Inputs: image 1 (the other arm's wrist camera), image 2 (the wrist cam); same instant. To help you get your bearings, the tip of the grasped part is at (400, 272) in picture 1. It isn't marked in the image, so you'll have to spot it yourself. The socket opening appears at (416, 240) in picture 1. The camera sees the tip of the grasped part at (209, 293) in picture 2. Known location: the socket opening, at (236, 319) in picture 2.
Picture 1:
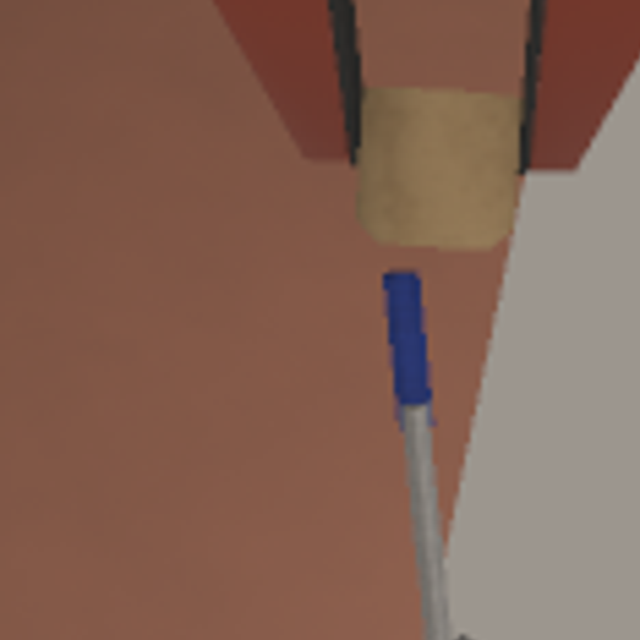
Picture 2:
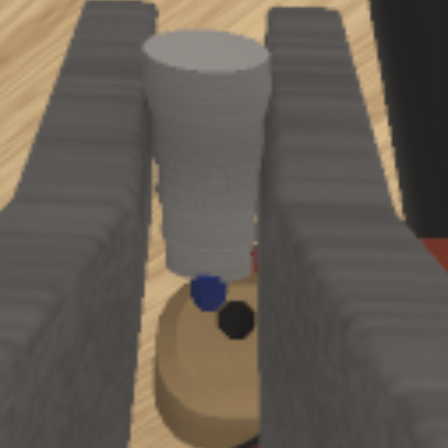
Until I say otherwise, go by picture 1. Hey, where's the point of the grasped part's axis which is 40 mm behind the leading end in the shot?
(434, 602)
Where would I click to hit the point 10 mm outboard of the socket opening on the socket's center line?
(411, 329)
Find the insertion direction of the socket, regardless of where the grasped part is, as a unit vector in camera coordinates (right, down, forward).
[0.06, -0.98, -0.17]
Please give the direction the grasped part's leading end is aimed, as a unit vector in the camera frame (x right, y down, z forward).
[-0.10, -0.97, -0.22]
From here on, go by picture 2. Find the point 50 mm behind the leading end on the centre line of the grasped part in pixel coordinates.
(207, 182)
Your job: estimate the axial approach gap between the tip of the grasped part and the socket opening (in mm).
4 mm
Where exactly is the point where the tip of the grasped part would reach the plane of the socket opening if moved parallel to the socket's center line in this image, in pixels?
(207, 305)
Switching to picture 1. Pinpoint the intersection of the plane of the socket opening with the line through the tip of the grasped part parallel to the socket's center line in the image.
(402, 238)
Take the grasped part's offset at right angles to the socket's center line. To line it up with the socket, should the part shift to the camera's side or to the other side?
the camera's side
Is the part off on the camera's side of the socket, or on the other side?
the other side
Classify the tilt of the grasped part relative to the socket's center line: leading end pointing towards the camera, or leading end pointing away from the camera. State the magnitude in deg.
towards, 3°
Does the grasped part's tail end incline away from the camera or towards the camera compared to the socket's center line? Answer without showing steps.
away
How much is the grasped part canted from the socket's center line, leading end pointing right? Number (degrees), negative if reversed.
-9
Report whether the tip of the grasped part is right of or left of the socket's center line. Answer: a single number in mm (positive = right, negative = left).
-2
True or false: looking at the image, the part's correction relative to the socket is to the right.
True
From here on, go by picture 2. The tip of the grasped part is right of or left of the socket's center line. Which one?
left
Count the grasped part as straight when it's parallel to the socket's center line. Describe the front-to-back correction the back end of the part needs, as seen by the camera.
Leaning away from the camera
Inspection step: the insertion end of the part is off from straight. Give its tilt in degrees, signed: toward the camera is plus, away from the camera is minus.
-10°
